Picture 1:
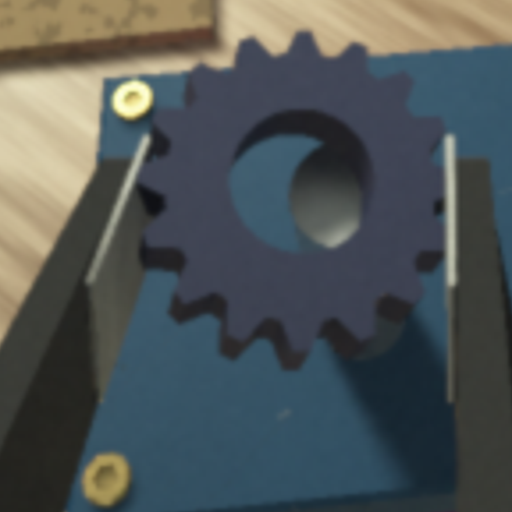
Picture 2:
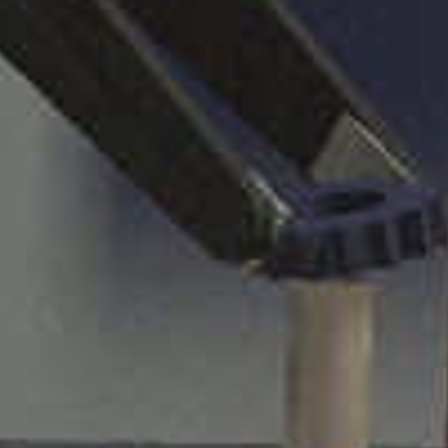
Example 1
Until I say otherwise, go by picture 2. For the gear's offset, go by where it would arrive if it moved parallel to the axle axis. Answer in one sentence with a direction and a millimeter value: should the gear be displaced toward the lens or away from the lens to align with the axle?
It should be displaced 6 mm toward the lens.
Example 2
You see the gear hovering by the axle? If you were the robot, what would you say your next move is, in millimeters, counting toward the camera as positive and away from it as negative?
+6 mm
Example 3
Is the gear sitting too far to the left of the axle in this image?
No
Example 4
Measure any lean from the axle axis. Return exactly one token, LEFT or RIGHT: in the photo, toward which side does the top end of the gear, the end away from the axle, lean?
LEFT
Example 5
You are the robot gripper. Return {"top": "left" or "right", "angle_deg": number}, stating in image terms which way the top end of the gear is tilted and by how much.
{"top": "left", "angle_deg": 10}
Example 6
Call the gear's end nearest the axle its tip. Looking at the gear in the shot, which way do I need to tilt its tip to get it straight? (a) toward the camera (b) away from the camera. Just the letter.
a
